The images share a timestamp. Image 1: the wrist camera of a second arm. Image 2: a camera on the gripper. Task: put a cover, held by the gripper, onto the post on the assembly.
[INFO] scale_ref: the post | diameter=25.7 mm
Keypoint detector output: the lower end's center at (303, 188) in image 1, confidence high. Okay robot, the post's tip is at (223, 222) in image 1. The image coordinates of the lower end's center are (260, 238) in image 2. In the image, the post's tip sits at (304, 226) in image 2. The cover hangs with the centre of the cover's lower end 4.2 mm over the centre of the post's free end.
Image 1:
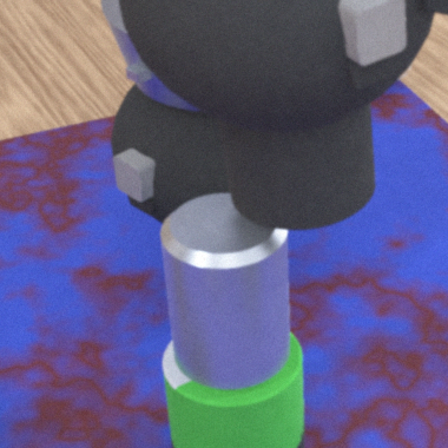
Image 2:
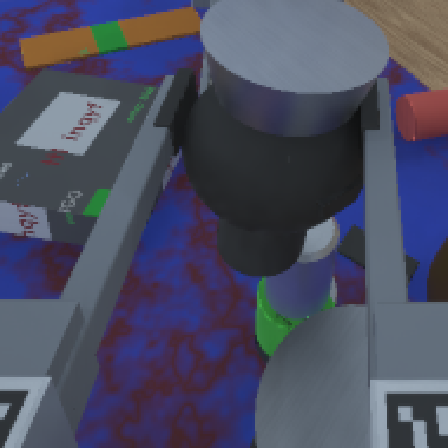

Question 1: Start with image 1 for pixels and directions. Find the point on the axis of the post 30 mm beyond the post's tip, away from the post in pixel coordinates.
(214, 90)
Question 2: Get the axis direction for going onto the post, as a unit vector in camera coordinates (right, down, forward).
[-0.04, 0.77, 0.64]
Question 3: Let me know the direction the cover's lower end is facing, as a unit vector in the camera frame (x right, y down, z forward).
[0.04, 0.75, 0.65]
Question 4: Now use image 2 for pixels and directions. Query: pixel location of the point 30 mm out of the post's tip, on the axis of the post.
(311, 166)
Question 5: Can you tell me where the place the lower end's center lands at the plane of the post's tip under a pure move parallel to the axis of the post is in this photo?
(260, 246)
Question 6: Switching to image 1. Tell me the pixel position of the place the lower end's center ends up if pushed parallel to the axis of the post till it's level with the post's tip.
(303, 205)
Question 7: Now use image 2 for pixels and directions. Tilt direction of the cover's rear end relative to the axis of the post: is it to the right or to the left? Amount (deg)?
right, 4.5°
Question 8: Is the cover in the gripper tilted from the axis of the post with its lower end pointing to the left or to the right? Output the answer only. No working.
left
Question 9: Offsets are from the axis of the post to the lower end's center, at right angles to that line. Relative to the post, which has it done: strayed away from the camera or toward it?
toward
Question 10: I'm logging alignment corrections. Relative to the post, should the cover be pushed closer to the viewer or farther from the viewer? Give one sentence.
It should be pushed farther from the viewer.
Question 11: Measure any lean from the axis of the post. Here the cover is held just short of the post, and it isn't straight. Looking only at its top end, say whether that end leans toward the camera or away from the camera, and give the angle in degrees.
Away from the camera, 1.8°
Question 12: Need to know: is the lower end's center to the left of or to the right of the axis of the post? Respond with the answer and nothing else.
left
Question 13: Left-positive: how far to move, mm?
-15.0 mm
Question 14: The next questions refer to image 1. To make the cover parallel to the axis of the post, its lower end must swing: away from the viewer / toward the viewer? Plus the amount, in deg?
toward, 0.8°
